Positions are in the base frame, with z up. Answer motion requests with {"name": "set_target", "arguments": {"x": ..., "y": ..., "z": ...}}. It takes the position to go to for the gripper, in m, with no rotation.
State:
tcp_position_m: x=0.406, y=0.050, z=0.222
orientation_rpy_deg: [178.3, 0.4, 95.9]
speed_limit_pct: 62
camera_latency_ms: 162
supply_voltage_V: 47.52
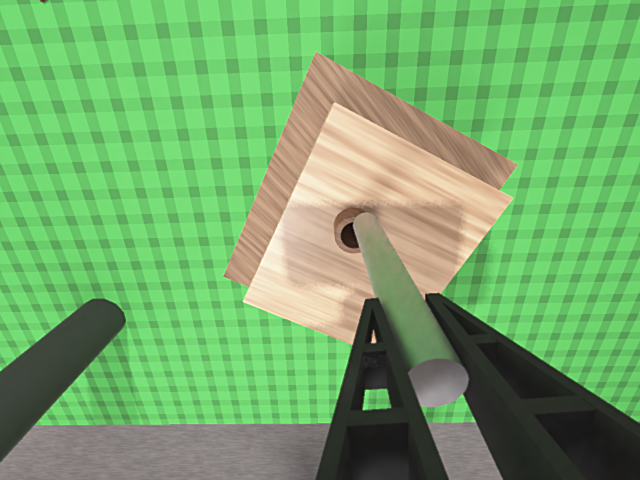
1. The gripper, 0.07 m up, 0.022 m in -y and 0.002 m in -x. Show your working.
Now at x=0.406, y=0.050, z=0.222
Move by x=-0.002, y=-0.022, z=0.070
x: 0.406 - 0.002 = 0.404
y: 0.050 - 0.022 = 0.028
z: 0.222 + 0.070 = 0.292
Answer: {"name": "set_target", "arguments": {"x": 0.404, "y": 0.028, "z": 0.292}}
